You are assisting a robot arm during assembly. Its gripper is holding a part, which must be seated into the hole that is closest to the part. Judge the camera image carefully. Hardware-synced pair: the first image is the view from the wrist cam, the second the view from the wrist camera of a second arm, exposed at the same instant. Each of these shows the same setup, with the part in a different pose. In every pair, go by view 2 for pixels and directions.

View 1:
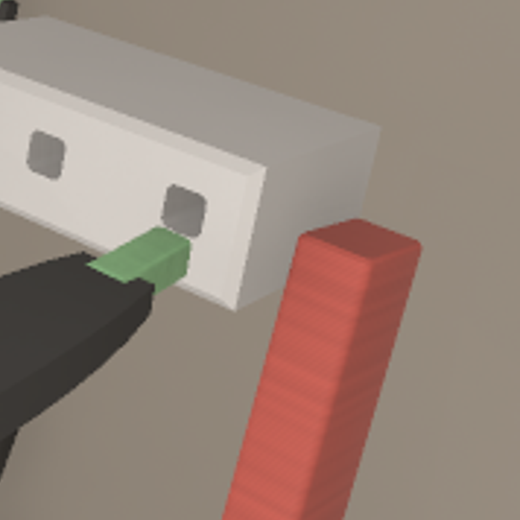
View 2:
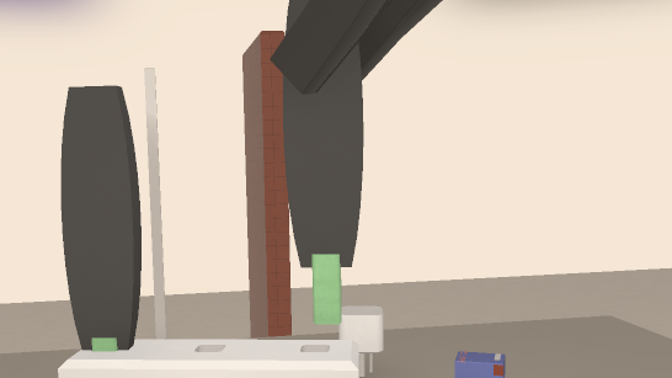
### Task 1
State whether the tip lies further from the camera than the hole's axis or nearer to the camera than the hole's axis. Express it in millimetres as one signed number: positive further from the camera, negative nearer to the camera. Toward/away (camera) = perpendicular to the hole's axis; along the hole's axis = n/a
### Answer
-3.3
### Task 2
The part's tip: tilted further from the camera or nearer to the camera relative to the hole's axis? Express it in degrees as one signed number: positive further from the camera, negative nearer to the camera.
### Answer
6
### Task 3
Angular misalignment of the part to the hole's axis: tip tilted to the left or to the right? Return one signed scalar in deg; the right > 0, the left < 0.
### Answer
0
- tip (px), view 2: [327, 320]
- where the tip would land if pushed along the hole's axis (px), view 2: [328, 352]

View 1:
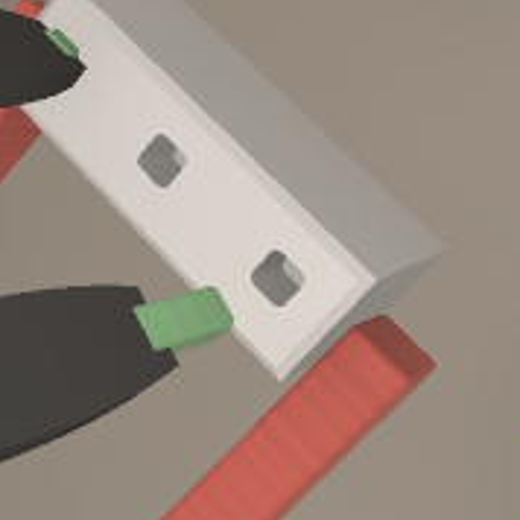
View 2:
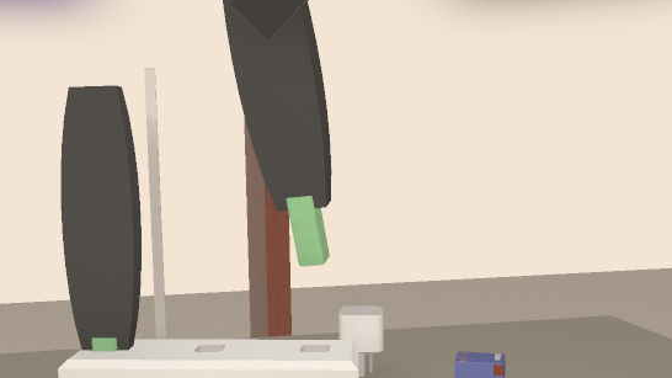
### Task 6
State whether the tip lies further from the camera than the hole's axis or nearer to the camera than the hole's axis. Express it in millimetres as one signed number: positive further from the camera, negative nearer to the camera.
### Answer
-2.3
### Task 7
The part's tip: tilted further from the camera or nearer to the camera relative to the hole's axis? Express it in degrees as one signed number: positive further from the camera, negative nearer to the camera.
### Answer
12
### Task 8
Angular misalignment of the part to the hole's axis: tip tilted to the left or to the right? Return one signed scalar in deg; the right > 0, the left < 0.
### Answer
9
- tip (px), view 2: [314, 260]
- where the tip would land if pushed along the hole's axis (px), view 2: [316, 351]

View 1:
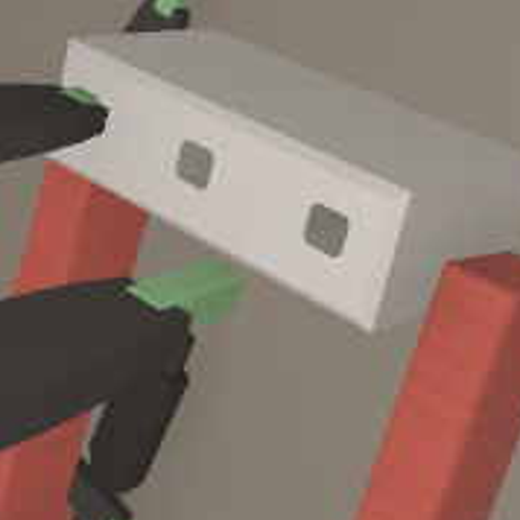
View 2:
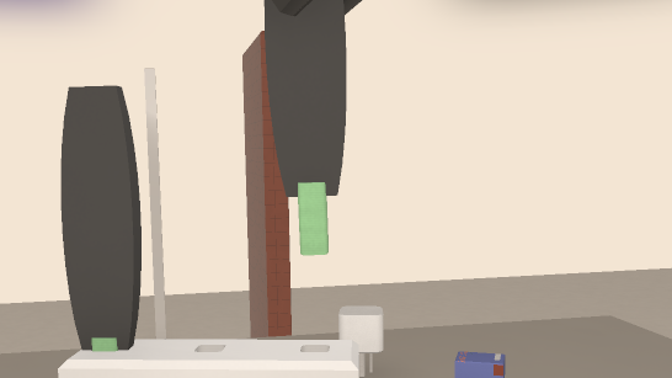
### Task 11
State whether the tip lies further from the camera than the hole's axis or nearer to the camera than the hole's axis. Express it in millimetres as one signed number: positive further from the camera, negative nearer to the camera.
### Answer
-3.9
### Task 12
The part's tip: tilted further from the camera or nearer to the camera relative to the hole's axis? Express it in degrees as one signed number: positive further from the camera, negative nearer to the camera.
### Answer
5
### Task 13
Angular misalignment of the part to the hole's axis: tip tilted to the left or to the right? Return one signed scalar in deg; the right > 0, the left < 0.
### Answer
1
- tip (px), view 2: [314, 252]
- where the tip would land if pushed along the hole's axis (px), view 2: [316, 353]
